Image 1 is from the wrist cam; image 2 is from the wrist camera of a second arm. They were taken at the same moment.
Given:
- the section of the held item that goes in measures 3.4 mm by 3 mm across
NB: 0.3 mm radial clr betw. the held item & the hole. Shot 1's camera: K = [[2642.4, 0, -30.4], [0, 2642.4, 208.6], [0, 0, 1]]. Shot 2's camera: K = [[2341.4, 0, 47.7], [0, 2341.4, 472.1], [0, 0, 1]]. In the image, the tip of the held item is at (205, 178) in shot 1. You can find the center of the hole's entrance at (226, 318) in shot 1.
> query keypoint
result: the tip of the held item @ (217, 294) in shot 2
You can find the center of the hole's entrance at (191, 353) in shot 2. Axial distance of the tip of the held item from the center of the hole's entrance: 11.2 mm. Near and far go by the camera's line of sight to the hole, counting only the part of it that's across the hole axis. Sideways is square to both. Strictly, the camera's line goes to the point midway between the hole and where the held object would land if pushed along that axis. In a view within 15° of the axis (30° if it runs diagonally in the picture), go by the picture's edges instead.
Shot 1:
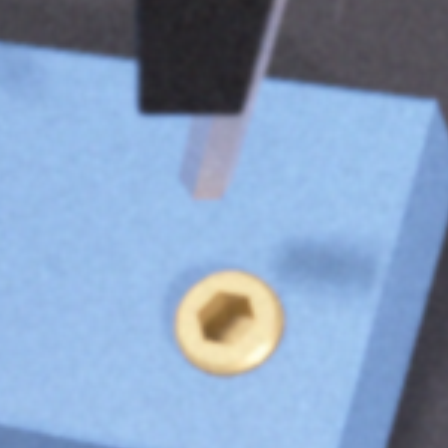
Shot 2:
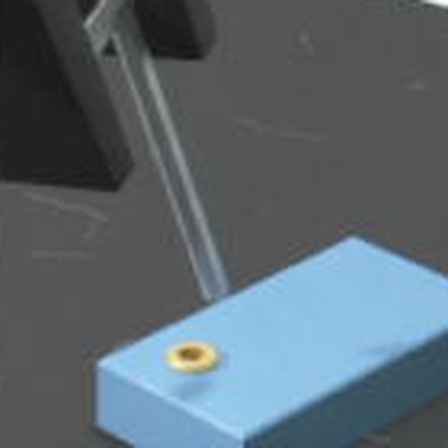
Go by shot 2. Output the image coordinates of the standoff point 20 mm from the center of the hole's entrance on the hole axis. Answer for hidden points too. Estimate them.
(195, 222)

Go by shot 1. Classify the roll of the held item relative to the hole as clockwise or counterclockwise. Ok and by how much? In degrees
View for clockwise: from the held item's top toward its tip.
17° counterclockwise

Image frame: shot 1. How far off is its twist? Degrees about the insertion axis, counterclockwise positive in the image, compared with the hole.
+17

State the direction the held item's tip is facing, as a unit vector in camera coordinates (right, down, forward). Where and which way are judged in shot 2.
[0.30, 0.66, 0.68]

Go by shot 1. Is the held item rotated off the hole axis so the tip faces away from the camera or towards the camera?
away

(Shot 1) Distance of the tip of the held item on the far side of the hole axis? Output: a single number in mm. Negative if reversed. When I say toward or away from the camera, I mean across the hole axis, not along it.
3.2

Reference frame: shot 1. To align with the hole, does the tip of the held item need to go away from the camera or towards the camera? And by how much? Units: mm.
3.2 mm towards

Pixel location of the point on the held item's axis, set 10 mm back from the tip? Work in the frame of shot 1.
(220, 120)

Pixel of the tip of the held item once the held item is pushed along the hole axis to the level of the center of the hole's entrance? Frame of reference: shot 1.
(248, 255)

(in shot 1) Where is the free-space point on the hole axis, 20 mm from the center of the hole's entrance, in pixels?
(141, 179)

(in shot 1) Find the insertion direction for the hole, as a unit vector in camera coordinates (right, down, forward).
[0.32, 0.44, 0.84]

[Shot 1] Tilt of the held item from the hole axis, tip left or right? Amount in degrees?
13° left

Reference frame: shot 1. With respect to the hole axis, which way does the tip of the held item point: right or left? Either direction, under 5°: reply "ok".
left

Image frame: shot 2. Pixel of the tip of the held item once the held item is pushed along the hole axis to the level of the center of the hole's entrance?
(214, 366)

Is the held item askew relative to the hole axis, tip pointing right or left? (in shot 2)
right

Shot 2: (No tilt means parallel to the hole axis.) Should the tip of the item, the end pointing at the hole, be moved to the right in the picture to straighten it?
No
